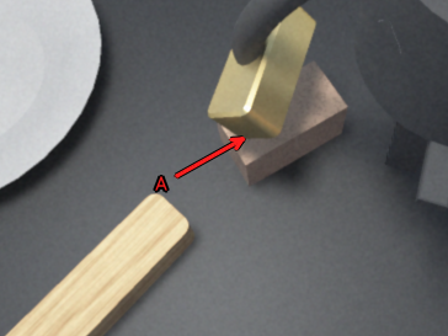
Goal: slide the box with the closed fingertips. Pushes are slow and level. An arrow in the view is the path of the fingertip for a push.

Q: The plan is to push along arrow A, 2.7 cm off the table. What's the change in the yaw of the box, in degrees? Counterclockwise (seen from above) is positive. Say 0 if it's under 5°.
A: 0
